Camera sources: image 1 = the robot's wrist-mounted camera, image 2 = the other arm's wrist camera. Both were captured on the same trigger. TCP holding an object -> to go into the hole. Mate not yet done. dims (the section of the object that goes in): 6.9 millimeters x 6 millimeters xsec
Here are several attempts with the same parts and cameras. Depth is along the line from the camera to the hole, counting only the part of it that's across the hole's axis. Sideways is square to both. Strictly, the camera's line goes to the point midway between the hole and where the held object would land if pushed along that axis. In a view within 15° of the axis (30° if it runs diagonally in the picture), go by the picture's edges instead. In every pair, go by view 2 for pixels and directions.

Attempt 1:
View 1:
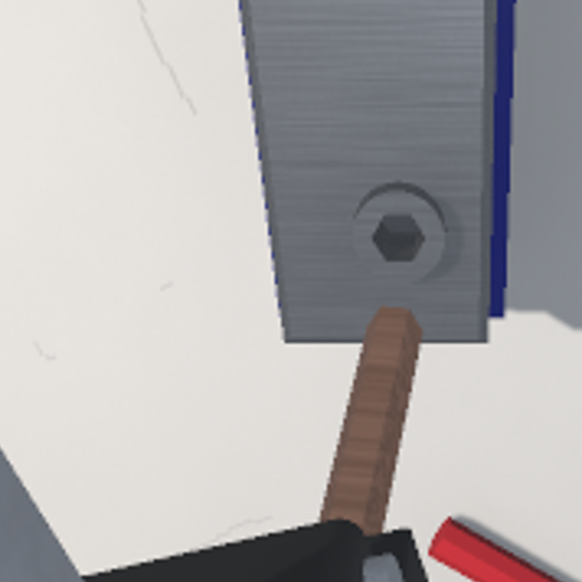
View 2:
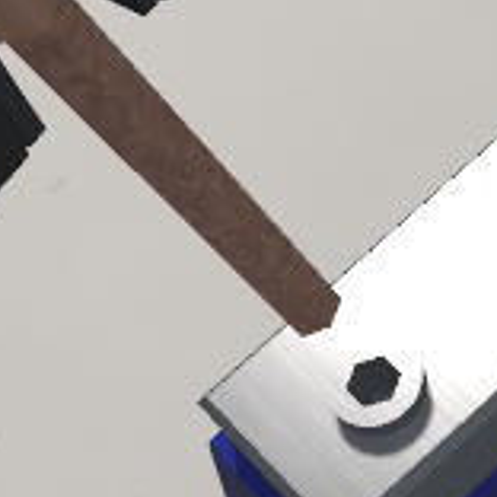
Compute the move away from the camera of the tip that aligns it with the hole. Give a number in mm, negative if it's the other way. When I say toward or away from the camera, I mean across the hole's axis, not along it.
+1.1
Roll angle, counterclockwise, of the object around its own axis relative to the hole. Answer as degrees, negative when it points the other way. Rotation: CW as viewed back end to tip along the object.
-2
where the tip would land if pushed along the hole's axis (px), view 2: (366, 394)

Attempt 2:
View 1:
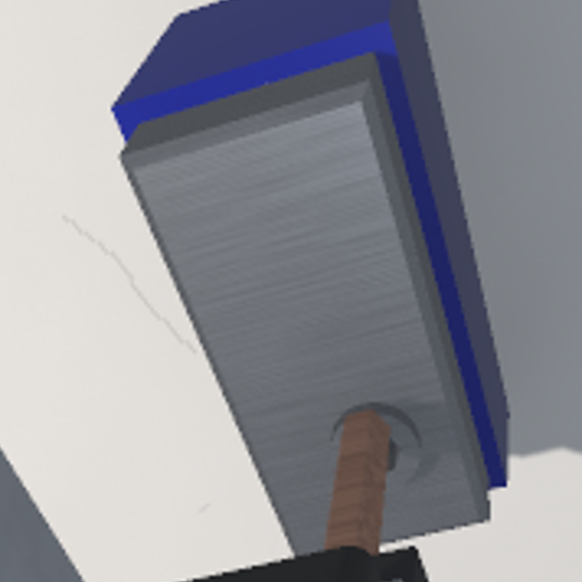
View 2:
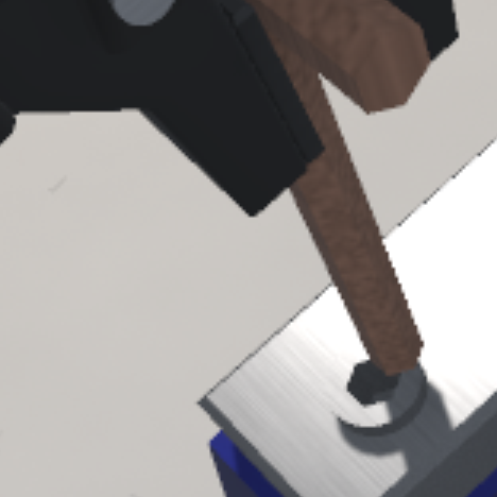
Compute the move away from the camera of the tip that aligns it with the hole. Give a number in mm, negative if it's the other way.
-1.0
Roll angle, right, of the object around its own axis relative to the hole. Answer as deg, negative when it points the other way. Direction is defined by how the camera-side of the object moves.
0
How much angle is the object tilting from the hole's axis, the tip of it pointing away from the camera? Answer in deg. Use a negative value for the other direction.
-1
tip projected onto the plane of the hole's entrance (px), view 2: (400, 358)
